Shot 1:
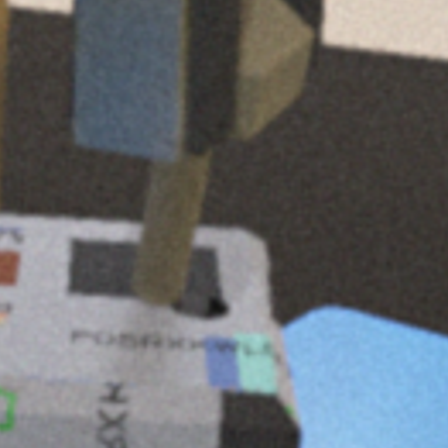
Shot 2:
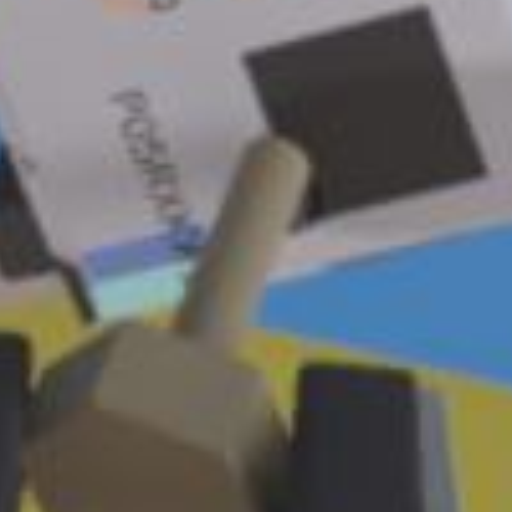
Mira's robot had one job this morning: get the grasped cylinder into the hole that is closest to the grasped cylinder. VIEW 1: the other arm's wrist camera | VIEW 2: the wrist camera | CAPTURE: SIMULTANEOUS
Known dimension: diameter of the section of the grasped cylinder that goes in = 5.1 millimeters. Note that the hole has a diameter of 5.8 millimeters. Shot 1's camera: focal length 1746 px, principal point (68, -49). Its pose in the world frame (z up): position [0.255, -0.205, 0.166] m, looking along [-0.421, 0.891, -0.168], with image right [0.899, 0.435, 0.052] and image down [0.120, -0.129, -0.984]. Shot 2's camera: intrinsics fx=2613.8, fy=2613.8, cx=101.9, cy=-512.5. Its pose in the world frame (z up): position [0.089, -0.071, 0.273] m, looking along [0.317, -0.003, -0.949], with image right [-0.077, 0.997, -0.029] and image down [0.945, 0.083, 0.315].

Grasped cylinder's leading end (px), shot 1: (156, 292)
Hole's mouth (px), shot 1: (200, 306)
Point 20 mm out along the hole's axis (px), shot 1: (215, 107)
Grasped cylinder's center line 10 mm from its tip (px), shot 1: (172, 211)
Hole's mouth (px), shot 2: (284, 202)
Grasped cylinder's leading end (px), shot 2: (278, 156)
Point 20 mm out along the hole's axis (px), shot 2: (279, 378)
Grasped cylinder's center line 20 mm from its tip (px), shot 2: (196, 360)
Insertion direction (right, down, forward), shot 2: [0.08, -0.34, 0.94]
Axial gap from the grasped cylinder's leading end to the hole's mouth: 0.7 mm
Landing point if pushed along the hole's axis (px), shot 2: (278, 150)
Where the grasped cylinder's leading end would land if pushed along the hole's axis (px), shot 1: (155, 299)
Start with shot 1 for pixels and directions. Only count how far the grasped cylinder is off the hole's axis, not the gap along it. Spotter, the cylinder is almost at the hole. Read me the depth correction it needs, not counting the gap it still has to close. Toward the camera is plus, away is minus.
+0.7 mm
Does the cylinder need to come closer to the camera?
Yes.
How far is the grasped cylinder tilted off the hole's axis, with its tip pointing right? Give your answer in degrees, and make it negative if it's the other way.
-6
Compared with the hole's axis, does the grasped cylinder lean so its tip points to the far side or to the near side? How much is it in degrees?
Far side, 17 deg
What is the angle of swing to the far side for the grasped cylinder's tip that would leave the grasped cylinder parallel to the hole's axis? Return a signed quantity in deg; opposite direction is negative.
-17
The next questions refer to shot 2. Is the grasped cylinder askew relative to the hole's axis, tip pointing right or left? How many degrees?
Right, 15 deg
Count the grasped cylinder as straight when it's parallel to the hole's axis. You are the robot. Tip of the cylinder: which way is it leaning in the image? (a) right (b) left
a
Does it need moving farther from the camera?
Yes.
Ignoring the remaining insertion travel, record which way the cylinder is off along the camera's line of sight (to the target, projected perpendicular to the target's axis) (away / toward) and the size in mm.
Toward, 4.4 mm
